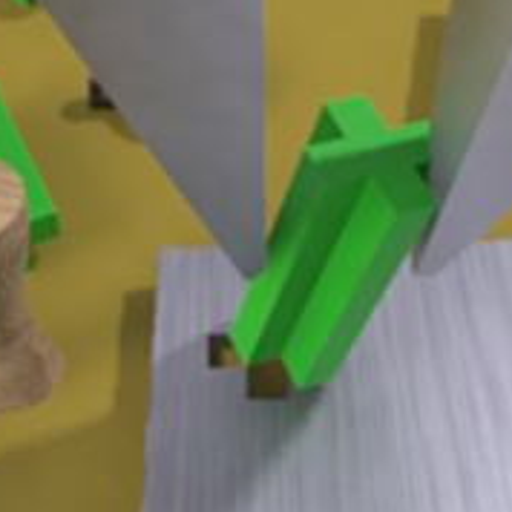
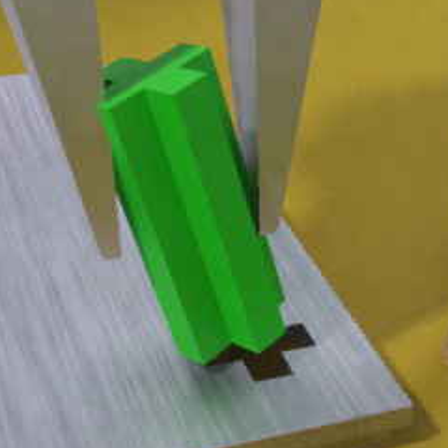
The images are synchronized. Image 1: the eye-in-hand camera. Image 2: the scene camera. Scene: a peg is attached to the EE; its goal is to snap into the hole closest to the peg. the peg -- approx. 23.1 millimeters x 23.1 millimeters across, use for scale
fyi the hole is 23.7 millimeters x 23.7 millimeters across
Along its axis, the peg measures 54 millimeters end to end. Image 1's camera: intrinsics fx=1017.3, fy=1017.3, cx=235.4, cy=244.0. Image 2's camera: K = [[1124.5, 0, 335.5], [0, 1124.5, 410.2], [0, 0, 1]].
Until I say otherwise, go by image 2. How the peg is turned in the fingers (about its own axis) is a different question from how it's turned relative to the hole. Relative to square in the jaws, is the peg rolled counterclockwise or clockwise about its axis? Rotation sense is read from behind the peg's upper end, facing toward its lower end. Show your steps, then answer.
Across its lower end, its midline runs from [191, 359] to [272, 295]
Square in the fingers, that would run from [179, 349] to [285, 304]
So it's rolled about 25° counterclockwise
=> Counterclockwise
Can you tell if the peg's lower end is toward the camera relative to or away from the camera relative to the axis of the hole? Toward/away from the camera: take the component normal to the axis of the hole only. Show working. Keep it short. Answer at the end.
Image 2: lower end at [233, 326], hole at [255, 344]
Image 1: lower end at [289, 334], hole at [266, 349]
Let g be the gap along the axis, d the offset away from image 2's camera, and s the offset to the right in image 2
s ≈ -4.4 mm
In image 2 it looks 3.5 mm out along the axis: 0.81 g + 0.59 d + 0.01 s = 3.5
In image 1 it looks 2.8 mm out along the axis: 0.59 g - 0.77 d + 0.25 s = 2.8
Solving: g = 5.2 mm, d = -1.1 mm
=> Toward
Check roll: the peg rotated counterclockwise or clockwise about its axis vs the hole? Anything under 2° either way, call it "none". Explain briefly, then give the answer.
Across its lower end, its midline runs from [191, 359] to [272, 295]
Matched to the hole, that would run from [179, 348] to [285, 304]
So it's rolled about 26° counterclockwise
=> Counterclockwise
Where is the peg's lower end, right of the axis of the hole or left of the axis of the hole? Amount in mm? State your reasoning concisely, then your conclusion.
Lower end at [233, 326], hole at [255, 344]
Gap along the axis ≈ 5.2 mm
Pushed straight in, it lands at [233, 347]
Its miss has a component of 21.8 px left
Scale that way ≈ 4.95 px/mm
Offset = 21.8 / 4.95 = 4.4 mm
=> 4.4 mm left
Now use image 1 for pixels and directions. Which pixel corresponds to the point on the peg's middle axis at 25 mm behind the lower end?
[326, 259]
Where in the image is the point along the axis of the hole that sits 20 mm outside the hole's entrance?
[265, 284]
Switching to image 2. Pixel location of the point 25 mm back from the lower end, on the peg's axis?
[196, 219]
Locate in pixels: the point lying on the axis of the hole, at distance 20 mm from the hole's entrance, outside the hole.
[255, 260]
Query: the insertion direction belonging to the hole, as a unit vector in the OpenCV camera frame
[-0.05, 0.77, 0.63]
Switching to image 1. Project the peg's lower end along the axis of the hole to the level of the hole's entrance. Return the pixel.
[289, 350]
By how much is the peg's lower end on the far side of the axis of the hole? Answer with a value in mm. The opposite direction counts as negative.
-0.2
